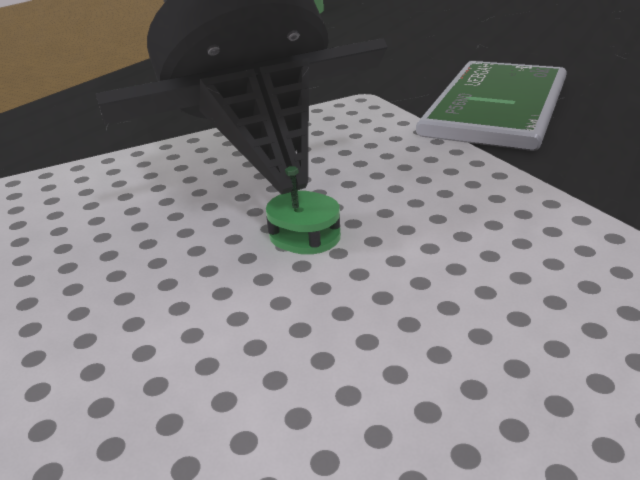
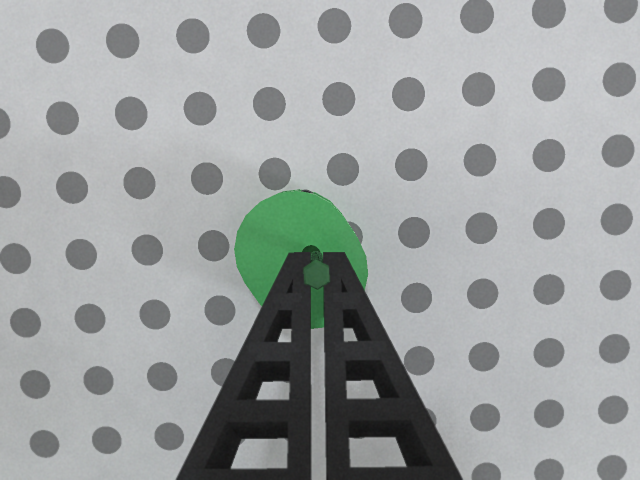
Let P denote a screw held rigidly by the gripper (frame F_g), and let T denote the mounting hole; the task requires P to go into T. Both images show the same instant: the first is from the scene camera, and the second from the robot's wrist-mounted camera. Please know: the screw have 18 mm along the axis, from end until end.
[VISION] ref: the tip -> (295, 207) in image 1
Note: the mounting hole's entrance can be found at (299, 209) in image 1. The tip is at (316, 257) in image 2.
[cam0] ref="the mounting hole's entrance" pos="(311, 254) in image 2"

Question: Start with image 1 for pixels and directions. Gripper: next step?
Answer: Shift the screw 1 mm right. Then guide it straight in.
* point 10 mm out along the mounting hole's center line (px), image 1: (297, 189)
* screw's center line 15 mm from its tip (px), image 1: (292, 175)
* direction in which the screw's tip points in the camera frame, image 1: [0.08, 0.84, 0.53]
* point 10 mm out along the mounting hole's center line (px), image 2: (310, 262)
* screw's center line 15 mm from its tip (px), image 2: (316, 272)
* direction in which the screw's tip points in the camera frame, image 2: [-0.01, -0.16, 0.99]
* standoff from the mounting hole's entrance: 1 mm
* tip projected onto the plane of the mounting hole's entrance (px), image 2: (316, 256)
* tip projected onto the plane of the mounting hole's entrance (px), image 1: (296, 210)
